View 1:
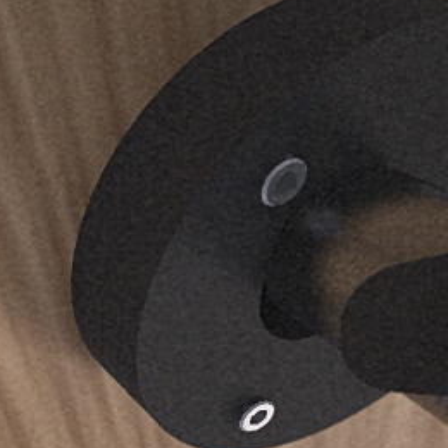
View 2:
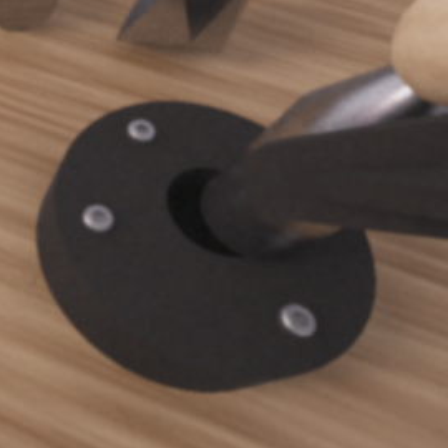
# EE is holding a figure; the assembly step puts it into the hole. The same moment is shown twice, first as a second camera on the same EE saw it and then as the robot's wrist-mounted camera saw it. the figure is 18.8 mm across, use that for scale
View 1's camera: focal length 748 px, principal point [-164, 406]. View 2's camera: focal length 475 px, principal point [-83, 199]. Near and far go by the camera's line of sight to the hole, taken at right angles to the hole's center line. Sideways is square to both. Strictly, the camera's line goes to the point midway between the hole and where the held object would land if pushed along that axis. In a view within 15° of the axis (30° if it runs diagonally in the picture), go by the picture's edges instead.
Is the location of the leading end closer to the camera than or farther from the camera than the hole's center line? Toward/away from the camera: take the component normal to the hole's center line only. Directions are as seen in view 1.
Closer
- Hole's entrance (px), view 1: [332, 271]
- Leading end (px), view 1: [335, 241]
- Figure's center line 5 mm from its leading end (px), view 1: [368, 260]
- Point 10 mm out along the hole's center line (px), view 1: [399, 311]
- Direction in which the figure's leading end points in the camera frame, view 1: [-0.24, -0.59, 0.77]
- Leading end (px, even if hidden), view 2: [249, 217]
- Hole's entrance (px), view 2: [218, 209]
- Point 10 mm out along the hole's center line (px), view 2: [250, 183]
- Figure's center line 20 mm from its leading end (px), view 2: [331, 156]
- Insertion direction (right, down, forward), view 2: [-0.02, 0.50, 0.87]
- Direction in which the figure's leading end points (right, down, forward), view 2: [-0.04, 0.51, 0.86]
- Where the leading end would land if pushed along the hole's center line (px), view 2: [247, 218]
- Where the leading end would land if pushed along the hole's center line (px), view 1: [330, 239]
